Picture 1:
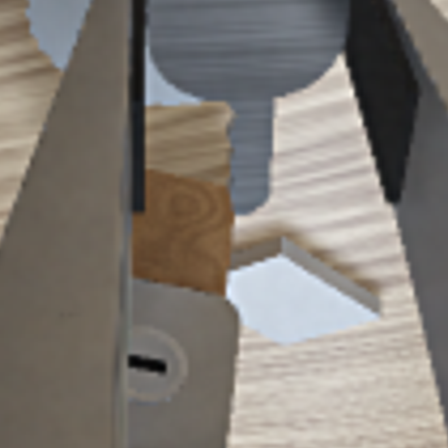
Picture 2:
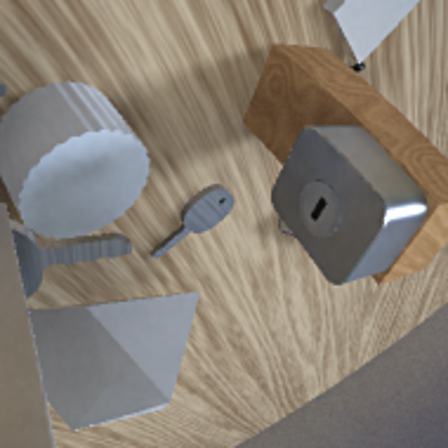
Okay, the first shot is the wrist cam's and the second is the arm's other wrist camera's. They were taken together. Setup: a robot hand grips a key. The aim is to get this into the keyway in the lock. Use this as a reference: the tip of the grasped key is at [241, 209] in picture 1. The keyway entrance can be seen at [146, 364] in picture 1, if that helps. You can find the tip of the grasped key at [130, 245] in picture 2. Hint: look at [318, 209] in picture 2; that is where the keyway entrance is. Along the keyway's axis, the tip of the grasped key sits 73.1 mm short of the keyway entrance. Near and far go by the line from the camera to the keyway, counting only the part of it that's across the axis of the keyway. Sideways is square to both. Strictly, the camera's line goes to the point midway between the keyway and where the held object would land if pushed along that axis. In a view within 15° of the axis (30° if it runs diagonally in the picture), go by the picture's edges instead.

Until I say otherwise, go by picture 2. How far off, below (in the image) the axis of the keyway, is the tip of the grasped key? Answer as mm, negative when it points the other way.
0.9
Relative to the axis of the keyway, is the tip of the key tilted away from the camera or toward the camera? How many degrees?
Toward, 21 degrees
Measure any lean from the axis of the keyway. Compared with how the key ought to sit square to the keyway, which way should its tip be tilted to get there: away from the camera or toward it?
Away from the camera
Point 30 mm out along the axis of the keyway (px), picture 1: [178, 310]
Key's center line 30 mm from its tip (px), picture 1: [246, 54]
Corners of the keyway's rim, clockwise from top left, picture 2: [321, 195], [327, 202], [315, 222], [310, 215]
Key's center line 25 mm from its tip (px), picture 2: [33, 259]
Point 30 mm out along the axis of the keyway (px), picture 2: [253, 220]
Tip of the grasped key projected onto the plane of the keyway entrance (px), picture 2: [321, 211]
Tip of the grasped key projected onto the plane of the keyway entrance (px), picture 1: [146, 369]
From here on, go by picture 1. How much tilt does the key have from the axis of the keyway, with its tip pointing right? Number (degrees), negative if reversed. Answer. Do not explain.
19
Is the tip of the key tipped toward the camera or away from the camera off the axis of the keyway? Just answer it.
Toward
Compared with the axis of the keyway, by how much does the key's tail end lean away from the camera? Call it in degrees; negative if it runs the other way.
10
